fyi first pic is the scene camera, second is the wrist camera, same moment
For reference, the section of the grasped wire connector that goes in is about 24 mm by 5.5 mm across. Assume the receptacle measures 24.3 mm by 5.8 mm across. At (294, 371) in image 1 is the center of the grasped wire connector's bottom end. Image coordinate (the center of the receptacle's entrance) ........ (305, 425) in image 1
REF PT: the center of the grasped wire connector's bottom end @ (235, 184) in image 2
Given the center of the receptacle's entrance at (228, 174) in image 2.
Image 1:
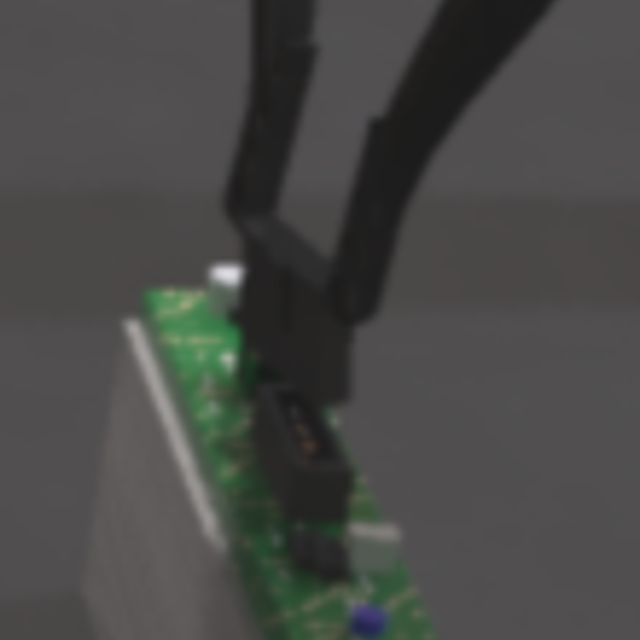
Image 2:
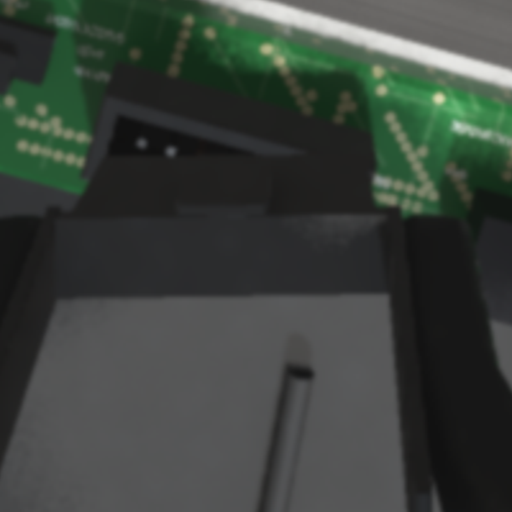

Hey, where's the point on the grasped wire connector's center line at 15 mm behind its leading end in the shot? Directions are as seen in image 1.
(296, 277)
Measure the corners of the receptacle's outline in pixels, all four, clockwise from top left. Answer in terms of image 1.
(270, 388), (308, 390), (342, 464), (303, 461)
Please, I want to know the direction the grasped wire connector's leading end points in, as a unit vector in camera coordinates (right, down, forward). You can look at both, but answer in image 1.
[-0.02, 0.94, 0.33]
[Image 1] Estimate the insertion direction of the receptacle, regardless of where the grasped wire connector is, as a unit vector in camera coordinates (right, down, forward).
[-0.16, 0.96, 0.24]
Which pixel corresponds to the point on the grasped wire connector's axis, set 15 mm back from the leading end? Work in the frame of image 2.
(225, 239)
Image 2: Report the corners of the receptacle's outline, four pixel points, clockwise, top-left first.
(117, 113), (355, 180), (338, 234), (100, 168)
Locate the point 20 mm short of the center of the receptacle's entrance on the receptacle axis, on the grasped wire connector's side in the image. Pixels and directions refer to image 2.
(216, 281)
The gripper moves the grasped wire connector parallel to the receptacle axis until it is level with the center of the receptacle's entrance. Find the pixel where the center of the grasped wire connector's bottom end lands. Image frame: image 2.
(238, 146)
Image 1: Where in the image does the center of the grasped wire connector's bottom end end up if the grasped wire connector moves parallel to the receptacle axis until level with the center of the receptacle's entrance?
(285, 423)
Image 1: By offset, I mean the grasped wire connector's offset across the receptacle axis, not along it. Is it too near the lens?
Yes
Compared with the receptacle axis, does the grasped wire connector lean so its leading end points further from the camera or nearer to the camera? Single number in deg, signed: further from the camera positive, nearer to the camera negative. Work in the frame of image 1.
5
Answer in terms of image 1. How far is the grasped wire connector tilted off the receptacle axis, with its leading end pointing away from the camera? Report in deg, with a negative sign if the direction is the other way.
5
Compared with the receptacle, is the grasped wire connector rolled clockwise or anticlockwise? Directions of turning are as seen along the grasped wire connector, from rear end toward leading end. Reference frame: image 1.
anticlockwise
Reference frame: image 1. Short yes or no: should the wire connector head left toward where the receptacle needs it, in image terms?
No
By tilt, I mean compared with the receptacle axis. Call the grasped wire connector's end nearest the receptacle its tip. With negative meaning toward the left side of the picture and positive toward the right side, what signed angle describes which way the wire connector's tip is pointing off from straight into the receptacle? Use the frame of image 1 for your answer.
+8°
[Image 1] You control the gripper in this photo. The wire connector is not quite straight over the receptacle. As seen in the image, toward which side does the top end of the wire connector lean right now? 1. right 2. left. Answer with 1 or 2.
2
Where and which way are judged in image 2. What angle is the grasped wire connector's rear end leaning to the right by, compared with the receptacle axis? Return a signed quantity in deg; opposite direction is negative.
-1
